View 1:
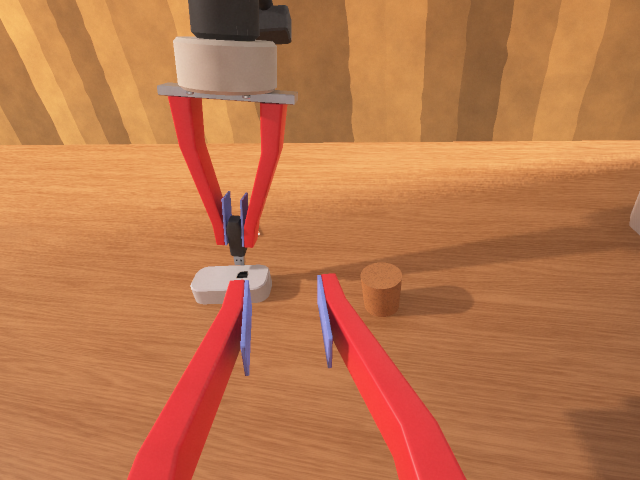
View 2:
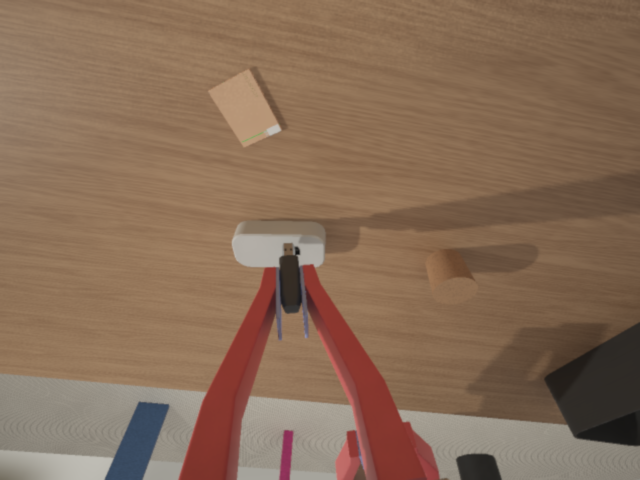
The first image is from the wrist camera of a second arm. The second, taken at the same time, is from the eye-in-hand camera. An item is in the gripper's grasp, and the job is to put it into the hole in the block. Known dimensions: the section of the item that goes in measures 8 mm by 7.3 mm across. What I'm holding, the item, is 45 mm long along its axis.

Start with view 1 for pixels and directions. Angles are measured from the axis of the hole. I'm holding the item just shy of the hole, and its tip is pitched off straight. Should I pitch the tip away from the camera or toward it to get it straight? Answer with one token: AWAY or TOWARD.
TOWARD

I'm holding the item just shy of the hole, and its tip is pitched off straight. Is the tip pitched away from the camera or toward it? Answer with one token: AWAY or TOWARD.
AWAY

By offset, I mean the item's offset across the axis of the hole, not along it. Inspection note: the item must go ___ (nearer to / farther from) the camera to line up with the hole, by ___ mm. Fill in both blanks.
Nearer to, 9.3 mm

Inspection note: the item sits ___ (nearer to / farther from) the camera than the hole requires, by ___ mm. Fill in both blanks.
Farther from, 9.3 mm

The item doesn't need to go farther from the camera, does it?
No, it doesn't.

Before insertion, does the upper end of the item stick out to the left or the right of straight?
right

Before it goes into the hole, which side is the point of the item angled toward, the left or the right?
It's angled toward the left.
